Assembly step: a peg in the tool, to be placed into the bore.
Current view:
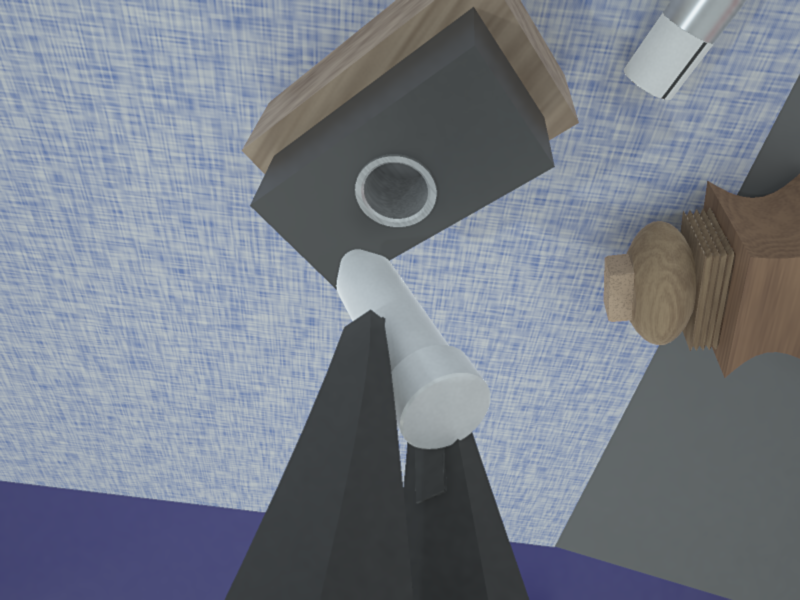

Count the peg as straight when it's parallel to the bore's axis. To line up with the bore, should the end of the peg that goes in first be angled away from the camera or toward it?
toward
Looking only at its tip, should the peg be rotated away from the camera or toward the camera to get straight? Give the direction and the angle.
Toward the camera, 12°
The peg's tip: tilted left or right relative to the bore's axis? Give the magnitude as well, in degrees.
left, 23°
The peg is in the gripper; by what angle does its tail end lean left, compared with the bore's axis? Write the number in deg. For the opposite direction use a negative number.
-23
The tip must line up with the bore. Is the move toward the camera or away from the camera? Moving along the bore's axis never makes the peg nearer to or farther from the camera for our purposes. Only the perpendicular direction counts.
toward
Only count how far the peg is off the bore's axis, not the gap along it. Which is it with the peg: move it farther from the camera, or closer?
Move it closer to the camera, 18.7 mm.
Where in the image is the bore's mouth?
(395, 193)
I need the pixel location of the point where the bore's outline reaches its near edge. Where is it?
(401, 164)
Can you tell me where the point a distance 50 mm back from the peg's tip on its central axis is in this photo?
(422, 372)
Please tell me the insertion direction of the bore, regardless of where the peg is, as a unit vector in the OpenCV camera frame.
[0.08, -0.66, 0.75]
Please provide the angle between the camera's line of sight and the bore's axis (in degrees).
32°
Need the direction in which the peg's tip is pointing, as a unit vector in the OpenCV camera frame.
[-0.35, -0.53, 0.77]
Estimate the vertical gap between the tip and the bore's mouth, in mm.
10.2 mm
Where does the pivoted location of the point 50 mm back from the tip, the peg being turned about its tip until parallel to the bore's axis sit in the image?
(325, 401)
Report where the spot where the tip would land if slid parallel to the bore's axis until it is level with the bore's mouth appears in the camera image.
(360, 242)
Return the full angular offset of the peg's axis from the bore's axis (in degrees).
26°
